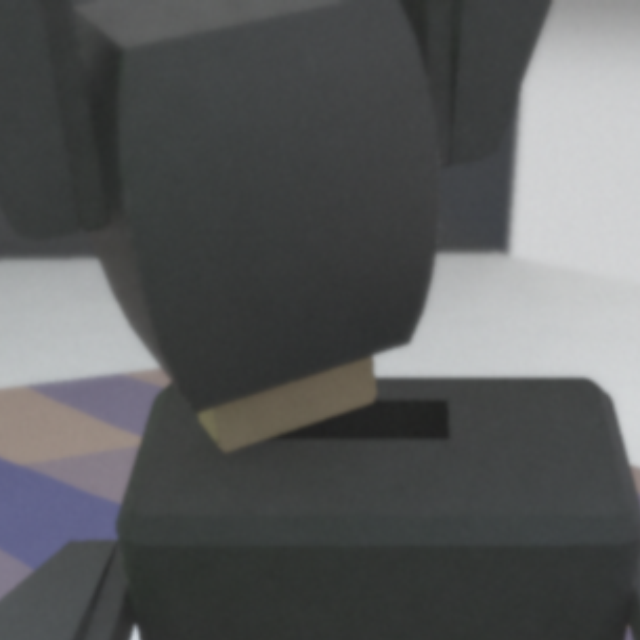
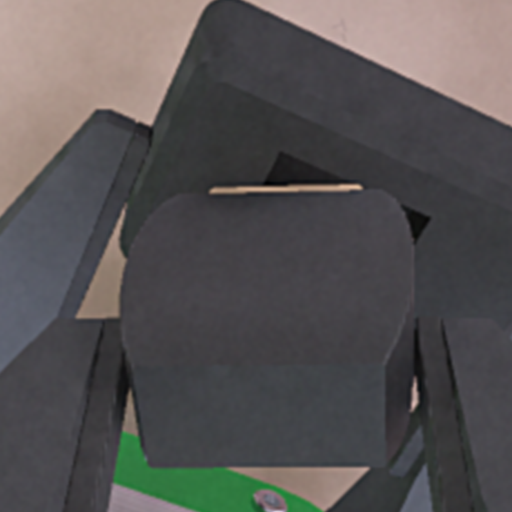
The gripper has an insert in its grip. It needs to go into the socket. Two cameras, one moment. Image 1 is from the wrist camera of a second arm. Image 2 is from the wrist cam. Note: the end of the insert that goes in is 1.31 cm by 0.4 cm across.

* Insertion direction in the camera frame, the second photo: [0.00, -0.61, 0.79]
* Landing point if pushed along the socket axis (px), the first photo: x=290, y=426
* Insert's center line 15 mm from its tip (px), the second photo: x=275, y=302
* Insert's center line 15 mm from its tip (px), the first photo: x=264, y=228
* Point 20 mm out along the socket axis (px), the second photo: x=350, y=341
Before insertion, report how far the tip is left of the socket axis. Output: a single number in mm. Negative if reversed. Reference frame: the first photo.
4.9
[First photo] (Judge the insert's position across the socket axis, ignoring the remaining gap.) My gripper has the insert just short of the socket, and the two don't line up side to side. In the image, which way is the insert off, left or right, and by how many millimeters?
Left, 4.9 mm
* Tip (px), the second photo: x=287, y=205
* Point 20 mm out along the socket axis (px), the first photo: x=345, y=159
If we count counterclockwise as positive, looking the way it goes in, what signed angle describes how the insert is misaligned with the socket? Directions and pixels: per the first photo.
29°
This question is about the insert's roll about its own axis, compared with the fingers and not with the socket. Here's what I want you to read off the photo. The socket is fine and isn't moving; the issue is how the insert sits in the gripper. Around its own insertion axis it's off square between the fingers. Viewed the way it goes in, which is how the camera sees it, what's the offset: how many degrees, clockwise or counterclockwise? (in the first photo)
3 degrees counterclockwise
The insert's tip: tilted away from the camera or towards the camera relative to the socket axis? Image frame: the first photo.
Away
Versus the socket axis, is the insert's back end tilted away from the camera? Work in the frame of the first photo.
No
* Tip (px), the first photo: x=290, y=414
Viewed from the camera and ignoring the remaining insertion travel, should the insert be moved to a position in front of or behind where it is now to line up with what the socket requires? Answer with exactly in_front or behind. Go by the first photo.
behind
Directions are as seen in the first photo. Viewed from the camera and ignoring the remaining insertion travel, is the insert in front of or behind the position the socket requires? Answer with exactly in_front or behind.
in_front
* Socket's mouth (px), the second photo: x=342, y=211
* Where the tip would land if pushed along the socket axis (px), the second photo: x=287, y=200
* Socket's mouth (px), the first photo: x=354, y=418
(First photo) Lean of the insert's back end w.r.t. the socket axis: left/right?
Left
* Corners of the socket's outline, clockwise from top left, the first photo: x=262, y=399, x=447, y=399, x=450, y=439, x=255, y=439
